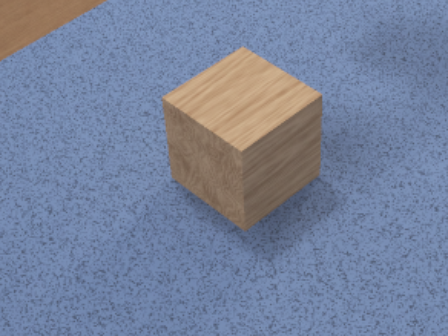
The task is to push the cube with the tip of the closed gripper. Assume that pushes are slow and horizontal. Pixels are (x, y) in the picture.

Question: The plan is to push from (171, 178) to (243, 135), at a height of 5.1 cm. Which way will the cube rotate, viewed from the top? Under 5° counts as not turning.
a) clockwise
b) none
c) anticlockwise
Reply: c

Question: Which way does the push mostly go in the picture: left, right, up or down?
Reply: right
